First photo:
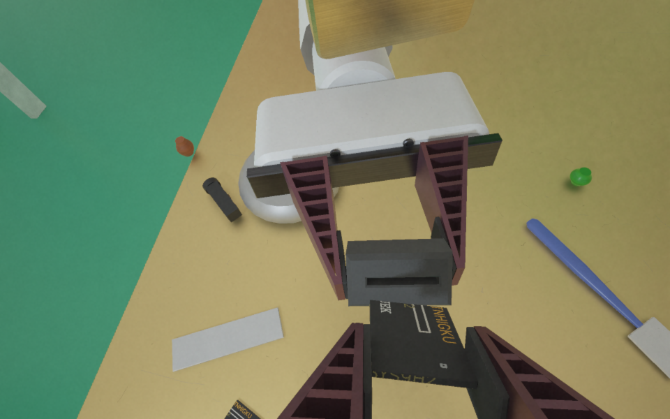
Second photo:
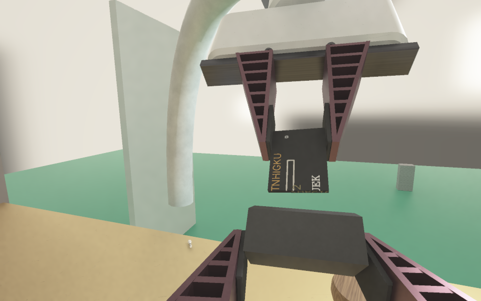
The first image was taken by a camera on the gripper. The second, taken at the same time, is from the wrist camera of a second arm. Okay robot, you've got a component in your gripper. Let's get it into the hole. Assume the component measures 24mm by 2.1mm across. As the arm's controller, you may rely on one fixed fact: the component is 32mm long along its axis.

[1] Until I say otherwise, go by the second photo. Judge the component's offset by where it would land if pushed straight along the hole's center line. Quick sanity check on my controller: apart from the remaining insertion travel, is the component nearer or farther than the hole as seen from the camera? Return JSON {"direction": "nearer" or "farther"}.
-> {"direction": "farther"}
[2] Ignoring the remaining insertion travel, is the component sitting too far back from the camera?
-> Yes.
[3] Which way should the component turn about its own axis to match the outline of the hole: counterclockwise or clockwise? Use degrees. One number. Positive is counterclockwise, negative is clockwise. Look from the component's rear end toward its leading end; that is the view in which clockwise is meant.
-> 7
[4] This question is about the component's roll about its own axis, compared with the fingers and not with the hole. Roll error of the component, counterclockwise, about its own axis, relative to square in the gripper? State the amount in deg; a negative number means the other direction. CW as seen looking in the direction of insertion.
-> -5
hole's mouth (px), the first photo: x=402, y=281
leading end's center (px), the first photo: x=407, y=306
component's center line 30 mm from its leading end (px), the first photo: x=422, y=373
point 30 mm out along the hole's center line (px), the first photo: x=414, y=332
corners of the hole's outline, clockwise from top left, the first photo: x=366, y=278, x=439, y=277, x=439, y=285, x=367, y=286
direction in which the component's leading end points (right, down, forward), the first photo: [0.08, -0.25, 0.96]
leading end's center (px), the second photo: x=297, y=191
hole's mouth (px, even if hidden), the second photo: x=297, y=217
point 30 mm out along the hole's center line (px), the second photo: x=298, y=150
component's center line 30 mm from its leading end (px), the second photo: x=298, y=133
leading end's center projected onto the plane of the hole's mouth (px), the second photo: x=296, y=219
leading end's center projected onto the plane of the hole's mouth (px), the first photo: x=403, y=289
